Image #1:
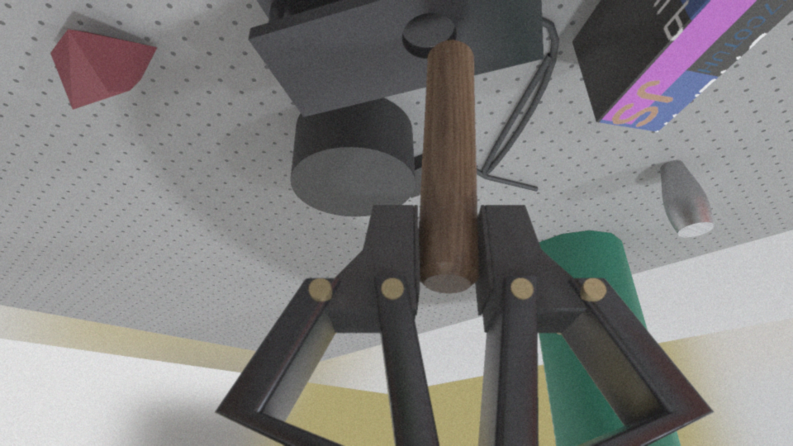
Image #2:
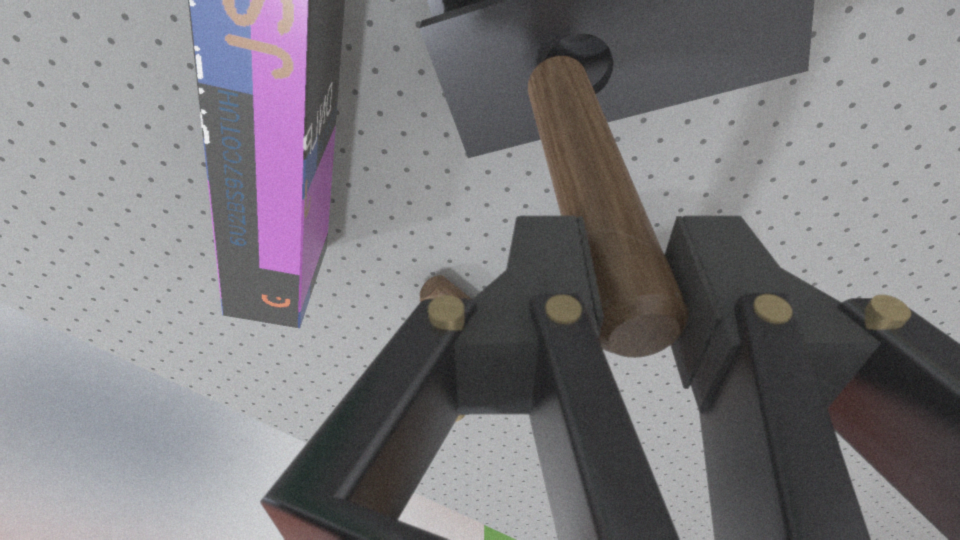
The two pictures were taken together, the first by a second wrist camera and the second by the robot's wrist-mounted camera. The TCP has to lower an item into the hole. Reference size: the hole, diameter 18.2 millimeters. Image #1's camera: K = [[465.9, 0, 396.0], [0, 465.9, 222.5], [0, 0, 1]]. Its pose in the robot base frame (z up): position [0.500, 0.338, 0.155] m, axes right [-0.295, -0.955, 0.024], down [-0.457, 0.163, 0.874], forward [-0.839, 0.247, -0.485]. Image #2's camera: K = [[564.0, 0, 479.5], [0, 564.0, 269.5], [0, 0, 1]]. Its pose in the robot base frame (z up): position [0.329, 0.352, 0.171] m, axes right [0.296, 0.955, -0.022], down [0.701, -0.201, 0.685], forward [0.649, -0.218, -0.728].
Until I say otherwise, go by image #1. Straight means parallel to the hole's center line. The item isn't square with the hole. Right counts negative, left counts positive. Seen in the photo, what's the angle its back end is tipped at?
5°

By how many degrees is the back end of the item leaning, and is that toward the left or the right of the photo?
5°, toward the left.

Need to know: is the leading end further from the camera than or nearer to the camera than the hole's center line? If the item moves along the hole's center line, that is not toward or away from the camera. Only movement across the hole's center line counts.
Further

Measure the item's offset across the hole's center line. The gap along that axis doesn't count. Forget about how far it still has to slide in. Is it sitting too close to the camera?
No

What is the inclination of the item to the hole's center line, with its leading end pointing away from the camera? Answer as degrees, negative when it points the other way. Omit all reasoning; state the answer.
3

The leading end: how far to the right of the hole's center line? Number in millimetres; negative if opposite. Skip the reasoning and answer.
6

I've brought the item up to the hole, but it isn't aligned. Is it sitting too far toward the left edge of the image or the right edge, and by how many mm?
The right edge, 6 mm

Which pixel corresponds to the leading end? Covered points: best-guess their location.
[450, 55]

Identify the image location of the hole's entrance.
[429, 36]

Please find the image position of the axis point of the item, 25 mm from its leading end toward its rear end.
[449, 111]

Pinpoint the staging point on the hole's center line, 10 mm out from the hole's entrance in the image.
[430, 58]

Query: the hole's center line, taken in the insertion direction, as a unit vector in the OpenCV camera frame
[-0.02, -0.87, 0.48]

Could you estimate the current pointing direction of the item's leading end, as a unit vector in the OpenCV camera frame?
[0.07, -0.85, 0.52]

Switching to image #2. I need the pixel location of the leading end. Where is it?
[556, 81]

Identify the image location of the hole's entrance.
[578, 68]

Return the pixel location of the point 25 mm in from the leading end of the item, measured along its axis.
[574, 135]

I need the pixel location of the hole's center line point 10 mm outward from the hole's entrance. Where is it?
[582, 85]

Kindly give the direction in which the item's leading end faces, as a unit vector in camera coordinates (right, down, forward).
[-0.07, -0.71, 0.70]

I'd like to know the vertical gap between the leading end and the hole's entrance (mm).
8 mm

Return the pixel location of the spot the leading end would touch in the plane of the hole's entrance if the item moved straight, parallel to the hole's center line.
[553, 66]

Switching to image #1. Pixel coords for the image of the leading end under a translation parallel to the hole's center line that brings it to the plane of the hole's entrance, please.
[448, 37]

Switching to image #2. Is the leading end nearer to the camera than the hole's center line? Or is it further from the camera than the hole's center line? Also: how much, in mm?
Nearer, 2 mm

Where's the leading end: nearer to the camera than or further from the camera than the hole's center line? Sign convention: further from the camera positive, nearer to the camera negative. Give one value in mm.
-2

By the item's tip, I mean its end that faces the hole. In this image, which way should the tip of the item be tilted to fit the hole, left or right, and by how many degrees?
Right, 4 degrees
